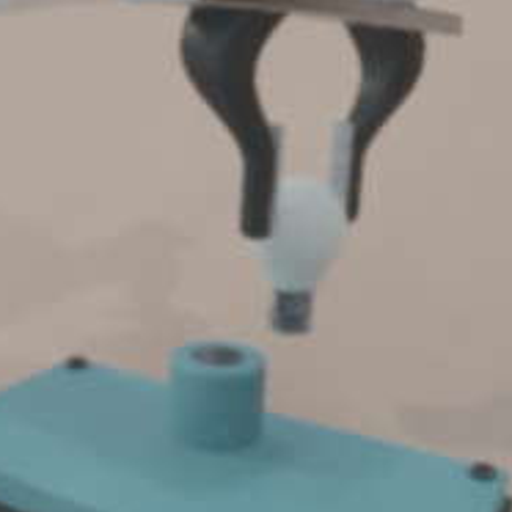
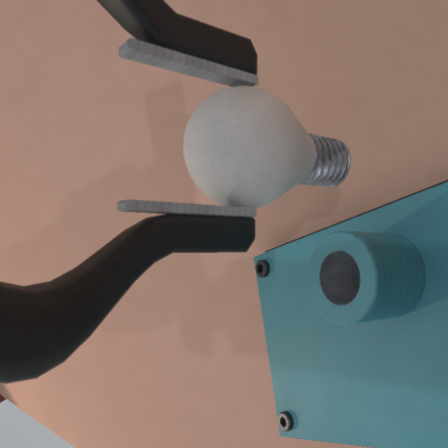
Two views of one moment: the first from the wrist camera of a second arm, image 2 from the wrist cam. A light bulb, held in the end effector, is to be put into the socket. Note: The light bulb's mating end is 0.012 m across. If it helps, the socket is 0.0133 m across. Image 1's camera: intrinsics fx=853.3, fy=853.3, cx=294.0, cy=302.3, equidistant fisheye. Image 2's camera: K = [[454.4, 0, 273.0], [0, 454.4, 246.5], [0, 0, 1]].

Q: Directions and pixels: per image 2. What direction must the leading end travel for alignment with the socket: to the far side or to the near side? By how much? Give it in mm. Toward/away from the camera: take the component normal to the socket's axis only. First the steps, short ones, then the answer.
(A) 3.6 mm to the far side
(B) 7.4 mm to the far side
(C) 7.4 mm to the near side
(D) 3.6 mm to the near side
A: Image 2: leading end at [333, 163], socket at [339, 277]
Image 1: leading end at [289, 328], socket at [218, 355]
Let g be the gap along the axis, d the offset away from image 2's camera, and s the offset downward in image 2
s ≈ -27.5 mm
In image 2 it looks -0.8 mm out along the axis: 0.68 g + 0.72 d + 0.13 s = -0.8
In image 1 it looks 7.8 mm out along the axis: 0.93 g + 0.26 d - 0.24 s = 7.8
Solving: g = 0.3 mm, d = 3.6 mm
=> D

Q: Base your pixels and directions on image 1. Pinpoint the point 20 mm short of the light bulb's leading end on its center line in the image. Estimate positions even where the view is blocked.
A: [295, 253]

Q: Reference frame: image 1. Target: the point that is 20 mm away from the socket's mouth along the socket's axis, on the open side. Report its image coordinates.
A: [223, 272]

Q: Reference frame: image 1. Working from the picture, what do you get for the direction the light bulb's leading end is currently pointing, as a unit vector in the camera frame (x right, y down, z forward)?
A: [-0.08, 0.95, 0.29]

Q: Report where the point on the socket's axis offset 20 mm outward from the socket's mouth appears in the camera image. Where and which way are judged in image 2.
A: [274, 282]

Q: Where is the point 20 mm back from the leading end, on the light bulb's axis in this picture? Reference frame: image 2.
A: [269, 153]

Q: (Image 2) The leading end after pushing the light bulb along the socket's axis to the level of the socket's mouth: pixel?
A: [334, 163]

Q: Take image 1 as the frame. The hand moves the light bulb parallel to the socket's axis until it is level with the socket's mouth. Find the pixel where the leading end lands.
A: [289, 329]

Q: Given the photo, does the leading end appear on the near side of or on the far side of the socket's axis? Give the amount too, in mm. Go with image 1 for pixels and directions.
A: 22.2 mm to the far side

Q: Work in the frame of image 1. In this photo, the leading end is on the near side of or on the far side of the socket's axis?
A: Far side
